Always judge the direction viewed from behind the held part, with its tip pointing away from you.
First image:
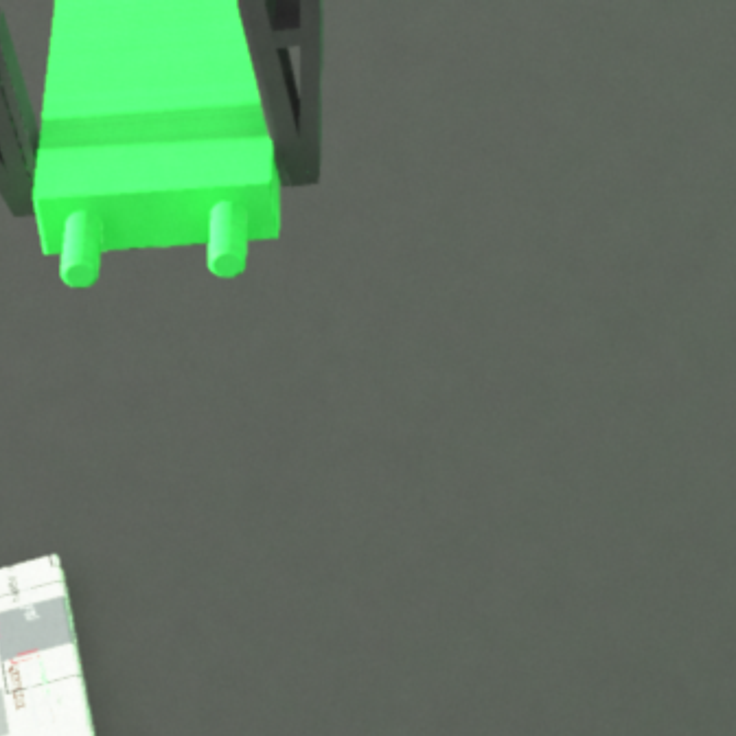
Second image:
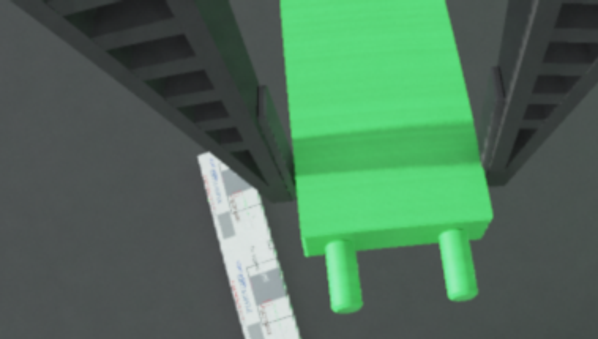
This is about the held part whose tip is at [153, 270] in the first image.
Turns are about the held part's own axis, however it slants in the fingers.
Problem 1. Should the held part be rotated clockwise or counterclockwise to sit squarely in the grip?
clockwise
